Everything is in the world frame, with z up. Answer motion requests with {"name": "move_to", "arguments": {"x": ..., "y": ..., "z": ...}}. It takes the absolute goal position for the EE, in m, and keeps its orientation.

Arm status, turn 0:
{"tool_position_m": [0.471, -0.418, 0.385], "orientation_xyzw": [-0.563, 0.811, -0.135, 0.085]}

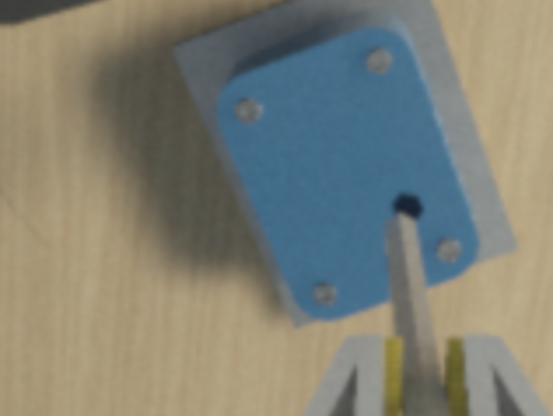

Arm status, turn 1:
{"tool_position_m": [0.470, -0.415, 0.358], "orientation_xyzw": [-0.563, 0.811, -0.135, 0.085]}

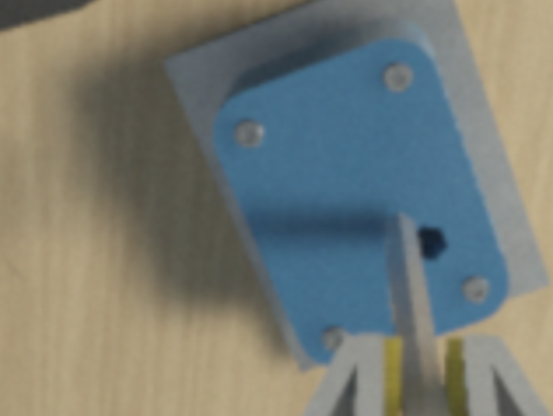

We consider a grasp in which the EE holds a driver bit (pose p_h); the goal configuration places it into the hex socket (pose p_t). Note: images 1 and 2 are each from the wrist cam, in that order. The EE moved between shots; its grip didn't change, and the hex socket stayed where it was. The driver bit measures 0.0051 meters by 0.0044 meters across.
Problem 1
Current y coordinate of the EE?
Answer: -0.415 m
